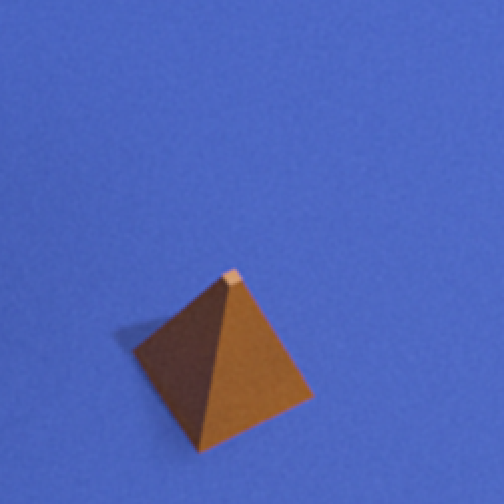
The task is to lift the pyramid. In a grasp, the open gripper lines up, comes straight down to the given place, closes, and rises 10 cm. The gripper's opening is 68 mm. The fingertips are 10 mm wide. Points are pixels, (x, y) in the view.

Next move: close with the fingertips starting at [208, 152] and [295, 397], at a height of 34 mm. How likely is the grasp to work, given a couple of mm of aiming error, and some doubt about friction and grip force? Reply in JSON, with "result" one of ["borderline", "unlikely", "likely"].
{"result": "borderline"}
